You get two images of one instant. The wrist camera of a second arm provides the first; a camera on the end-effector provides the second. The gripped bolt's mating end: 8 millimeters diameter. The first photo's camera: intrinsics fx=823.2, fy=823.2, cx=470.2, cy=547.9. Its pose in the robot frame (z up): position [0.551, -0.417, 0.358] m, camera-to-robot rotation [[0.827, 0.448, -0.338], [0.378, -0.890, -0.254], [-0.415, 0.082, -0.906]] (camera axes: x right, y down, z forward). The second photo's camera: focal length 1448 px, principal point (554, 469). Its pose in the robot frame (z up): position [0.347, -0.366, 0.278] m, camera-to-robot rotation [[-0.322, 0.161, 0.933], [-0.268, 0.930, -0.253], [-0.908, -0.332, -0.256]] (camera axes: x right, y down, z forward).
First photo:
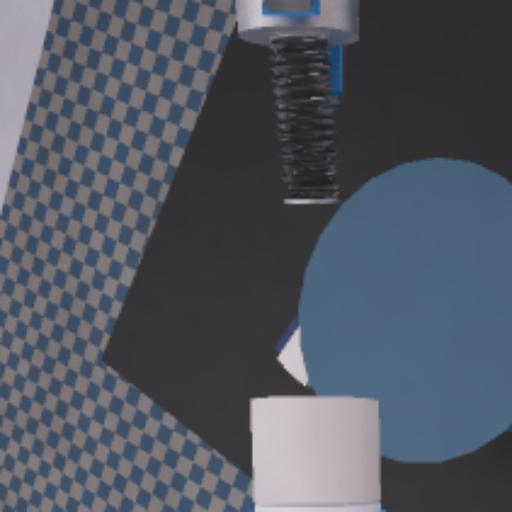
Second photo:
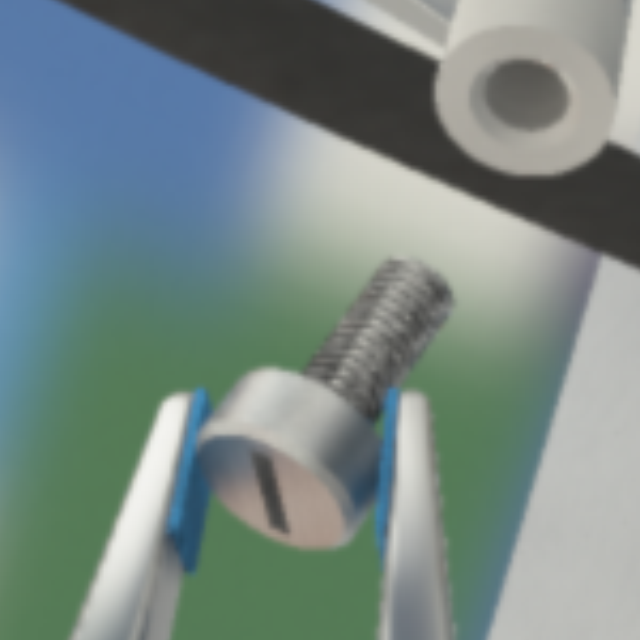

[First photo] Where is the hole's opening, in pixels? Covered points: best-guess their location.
(315, 401)

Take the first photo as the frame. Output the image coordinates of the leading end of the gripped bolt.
(313, 203)

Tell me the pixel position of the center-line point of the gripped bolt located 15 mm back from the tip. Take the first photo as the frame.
(303, 78)

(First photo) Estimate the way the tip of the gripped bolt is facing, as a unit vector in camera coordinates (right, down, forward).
[0.01, 0.92, 0.38]

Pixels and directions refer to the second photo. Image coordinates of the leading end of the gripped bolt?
(417, 287)

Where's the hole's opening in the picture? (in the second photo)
(524, 104)

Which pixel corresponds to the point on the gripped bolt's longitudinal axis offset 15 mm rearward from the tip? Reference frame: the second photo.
(338, 398)

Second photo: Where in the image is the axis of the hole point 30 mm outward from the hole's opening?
(479, 310)

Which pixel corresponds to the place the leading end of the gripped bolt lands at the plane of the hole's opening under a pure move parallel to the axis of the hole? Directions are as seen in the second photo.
(463, 112)

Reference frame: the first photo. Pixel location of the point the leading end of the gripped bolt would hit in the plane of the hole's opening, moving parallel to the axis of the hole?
(318, 397)

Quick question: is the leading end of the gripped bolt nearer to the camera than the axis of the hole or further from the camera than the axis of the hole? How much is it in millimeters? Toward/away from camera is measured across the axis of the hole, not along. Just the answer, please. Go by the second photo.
3.0 mm further

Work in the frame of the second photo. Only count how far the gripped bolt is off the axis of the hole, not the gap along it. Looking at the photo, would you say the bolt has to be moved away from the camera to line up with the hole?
No

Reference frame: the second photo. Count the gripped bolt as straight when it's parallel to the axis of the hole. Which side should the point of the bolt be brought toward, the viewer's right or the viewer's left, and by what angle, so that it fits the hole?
The viewer's left, 16°

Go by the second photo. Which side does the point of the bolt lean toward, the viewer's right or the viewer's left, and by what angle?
The viewer's right, 16°

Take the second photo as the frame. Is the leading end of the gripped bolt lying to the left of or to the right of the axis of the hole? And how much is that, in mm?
5.9 mm left

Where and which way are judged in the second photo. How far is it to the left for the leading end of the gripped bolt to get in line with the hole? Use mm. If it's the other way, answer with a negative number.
-5.9
